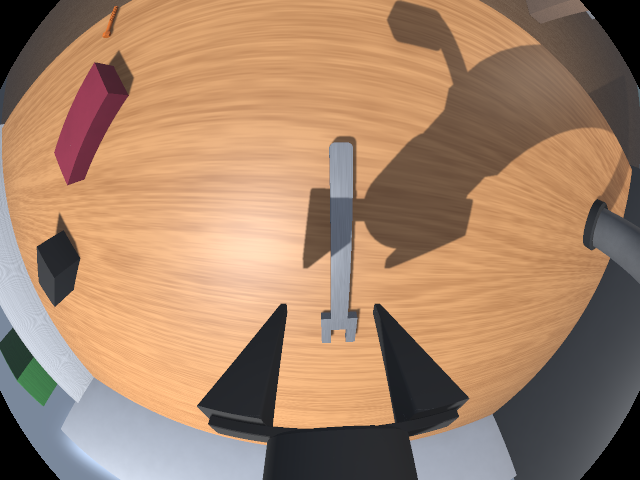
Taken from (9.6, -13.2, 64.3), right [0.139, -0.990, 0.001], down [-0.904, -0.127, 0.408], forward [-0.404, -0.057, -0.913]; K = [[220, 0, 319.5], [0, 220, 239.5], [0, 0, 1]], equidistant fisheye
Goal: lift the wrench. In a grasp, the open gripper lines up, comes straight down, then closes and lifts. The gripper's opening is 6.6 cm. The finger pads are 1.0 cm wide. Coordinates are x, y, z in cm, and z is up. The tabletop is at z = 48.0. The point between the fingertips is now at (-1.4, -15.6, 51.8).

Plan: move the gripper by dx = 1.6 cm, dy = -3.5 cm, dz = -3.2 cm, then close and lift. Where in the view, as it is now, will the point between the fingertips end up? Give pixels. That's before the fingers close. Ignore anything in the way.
(372, 273)

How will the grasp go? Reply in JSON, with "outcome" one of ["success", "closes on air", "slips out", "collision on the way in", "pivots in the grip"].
{"outcome": "collision on the way in"}
